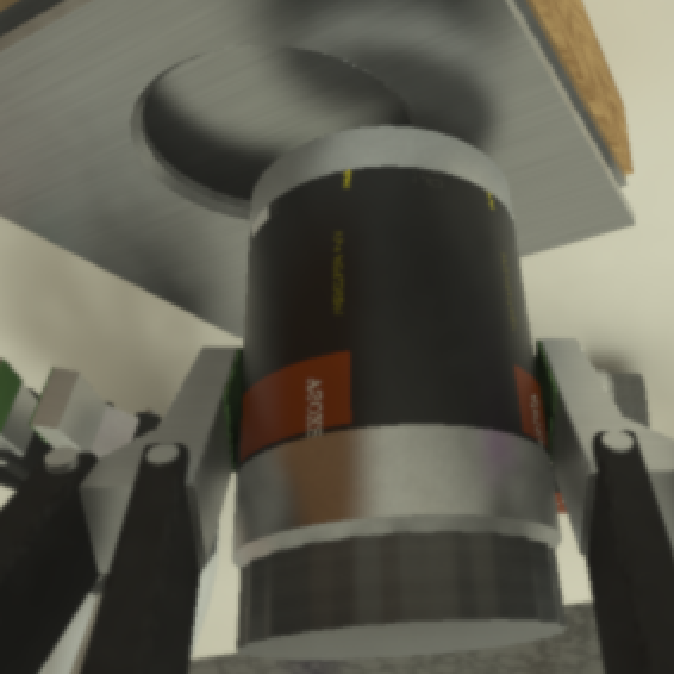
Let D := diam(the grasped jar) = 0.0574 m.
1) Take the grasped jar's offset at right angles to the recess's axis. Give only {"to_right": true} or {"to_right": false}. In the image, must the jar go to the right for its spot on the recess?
{"to_right": false}
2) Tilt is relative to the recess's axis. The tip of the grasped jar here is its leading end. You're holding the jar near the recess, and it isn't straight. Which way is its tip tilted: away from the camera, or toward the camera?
away
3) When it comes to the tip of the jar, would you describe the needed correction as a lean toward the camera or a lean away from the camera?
Toward
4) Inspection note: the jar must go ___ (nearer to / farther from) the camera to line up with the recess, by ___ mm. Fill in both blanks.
Nearer to, 6 mm
